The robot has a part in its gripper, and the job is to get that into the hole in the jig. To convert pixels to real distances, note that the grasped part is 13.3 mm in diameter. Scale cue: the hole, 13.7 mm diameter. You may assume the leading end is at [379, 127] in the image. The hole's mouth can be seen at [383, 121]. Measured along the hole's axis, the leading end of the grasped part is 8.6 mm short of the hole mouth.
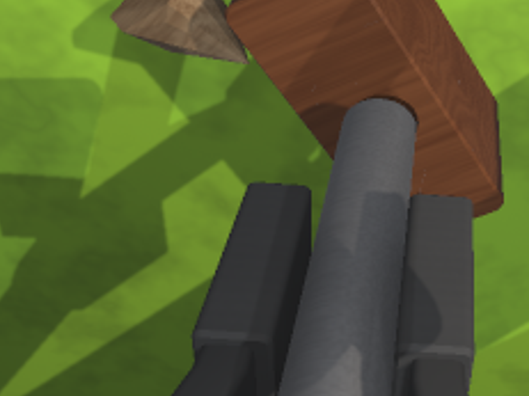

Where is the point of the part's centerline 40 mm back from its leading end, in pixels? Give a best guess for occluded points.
[339, 371]

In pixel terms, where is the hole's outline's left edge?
[349, 117]

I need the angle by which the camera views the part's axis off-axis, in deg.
45°

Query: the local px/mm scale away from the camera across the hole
3.9

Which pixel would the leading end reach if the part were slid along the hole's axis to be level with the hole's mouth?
[384, 93]

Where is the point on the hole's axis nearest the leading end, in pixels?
[378, 156]

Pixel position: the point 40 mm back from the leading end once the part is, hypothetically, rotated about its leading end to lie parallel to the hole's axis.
[339, 371]

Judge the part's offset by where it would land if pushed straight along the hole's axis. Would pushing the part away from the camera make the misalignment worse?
No

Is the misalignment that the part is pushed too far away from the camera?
No

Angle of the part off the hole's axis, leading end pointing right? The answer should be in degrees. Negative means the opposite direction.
0

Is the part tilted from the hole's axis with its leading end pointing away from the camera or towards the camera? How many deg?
0°
